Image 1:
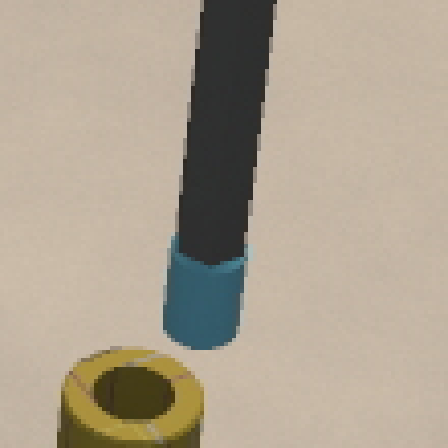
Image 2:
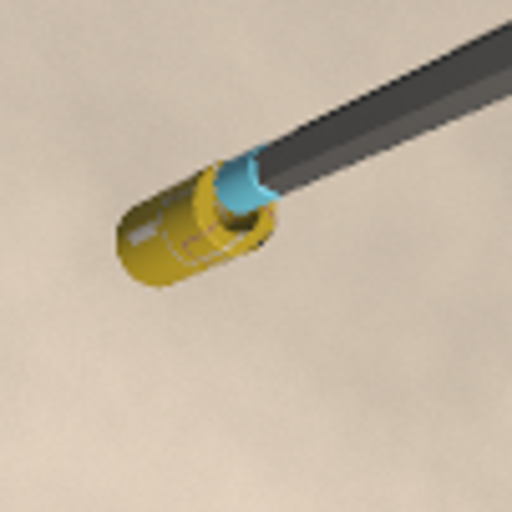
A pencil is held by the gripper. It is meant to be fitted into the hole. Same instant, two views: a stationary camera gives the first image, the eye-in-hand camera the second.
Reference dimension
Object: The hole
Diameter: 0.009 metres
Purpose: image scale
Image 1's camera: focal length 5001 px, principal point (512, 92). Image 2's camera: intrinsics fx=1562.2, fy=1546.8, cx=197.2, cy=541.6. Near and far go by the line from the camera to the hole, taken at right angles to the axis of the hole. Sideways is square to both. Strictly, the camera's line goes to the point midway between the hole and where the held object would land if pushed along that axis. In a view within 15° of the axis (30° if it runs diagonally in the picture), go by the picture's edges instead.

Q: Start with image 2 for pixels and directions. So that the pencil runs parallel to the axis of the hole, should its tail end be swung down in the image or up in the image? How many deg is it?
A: Up, 1°

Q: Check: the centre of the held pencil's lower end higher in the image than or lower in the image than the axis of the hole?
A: Higher

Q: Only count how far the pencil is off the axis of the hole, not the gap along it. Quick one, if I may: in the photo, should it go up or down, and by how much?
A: Down, 2.7 mm

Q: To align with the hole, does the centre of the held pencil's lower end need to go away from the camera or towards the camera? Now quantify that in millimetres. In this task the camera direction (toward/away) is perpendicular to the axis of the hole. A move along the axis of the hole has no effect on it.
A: Away, 5.6 mm

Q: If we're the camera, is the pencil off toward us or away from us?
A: toward us
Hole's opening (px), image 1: (133, 393)
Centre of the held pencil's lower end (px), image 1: (199, 331)
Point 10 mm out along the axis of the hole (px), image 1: (141, 324)
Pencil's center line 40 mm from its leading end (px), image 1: (234, 35)
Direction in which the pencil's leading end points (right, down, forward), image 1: [-0.13, 0.77, 0.62]
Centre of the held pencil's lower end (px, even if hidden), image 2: (234, 188)
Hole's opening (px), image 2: (237, 206)
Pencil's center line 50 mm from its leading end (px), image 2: (431, 96)
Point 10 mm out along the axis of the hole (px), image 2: (268, 191)
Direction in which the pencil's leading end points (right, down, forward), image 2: [-0.47, 0.03, 0.88]
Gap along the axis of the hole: 10.3 mm
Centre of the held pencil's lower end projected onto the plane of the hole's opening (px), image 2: (203, 203)
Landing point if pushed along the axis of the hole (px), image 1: (190, 401)

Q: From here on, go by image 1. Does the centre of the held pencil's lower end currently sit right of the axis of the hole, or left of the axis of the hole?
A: Right

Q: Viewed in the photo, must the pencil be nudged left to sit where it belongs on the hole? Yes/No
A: Yes
